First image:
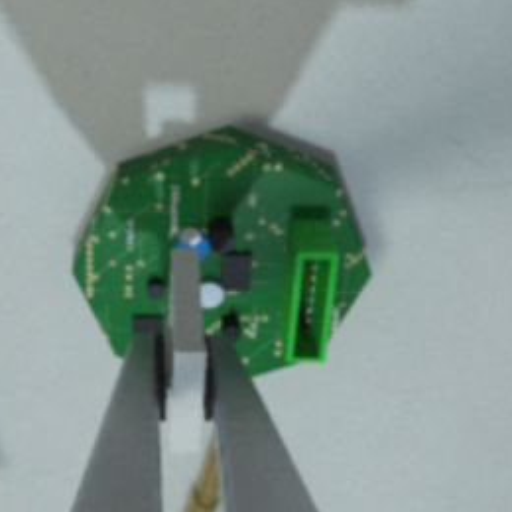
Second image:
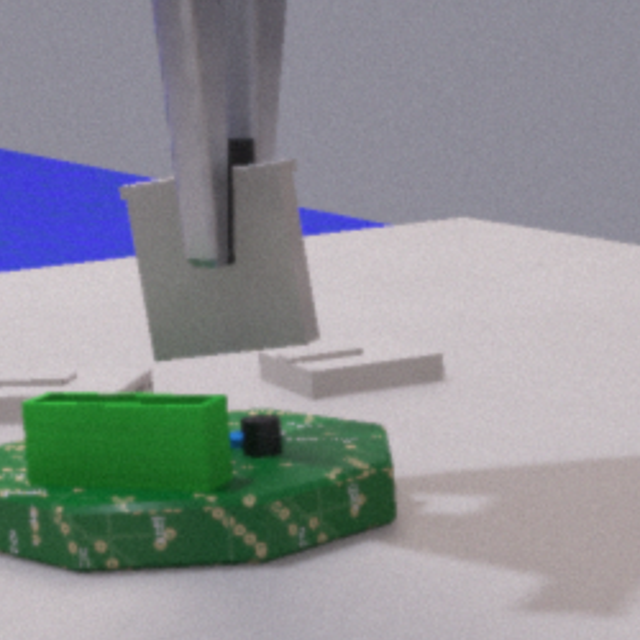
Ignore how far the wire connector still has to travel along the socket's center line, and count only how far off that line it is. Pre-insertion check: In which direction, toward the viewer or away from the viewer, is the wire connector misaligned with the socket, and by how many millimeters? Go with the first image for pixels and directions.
Toward the viewer, 11 mm

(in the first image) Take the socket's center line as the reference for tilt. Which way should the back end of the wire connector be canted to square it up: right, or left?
It should be canted right.

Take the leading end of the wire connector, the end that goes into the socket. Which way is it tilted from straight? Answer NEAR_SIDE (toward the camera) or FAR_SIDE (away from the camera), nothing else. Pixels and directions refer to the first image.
NEAR_SIDE

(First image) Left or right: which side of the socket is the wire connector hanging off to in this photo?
left
